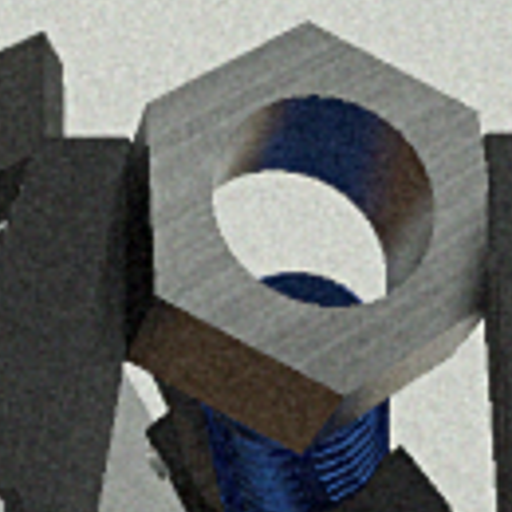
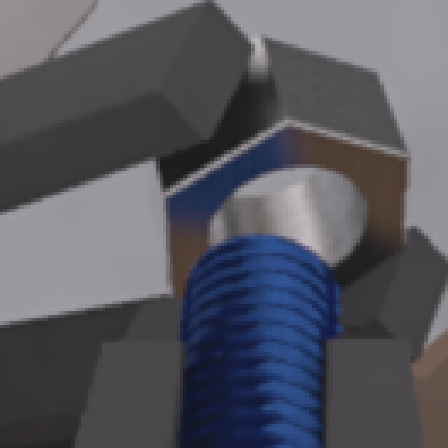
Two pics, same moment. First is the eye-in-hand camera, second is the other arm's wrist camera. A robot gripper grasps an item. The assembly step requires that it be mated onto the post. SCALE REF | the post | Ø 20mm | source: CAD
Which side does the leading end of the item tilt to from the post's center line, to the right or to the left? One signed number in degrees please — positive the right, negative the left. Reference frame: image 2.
13.7

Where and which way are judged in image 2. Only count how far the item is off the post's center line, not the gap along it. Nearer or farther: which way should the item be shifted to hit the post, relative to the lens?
Farther

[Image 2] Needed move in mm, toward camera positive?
-2.3 mm

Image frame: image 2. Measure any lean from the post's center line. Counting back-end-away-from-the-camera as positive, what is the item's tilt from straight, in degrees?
-9.3 degrees

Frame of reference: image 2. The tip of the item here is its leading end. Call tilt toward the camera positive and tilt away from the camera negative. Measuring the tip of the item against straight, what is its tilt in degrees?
-9.3°

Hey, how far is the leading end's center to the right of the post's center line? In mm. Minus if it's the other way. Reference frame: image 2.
3.2

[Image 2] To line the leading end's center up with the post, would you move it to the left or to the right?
left
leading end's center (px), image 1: (283, 269)
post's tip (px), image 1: (291, 354)
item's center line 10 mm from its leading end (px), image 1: (307, 228)
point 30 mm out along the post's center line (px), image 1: (275, 207)
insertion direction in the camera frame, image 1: [0.02, 0.61, 0.79]
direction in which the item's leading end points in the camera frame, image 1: [-0.26, 0.53, 0.81]
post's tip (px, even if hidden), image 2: (261, 293)
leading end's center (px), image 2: (288, 227)
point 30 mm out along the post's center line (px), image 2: (267, 159)
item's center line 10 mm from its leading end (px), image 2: (272, 175)
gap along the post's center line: 10.9 mm
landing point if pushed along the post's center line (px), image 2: (287, 279)
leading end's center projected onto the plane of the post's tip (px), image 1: (289, 318)
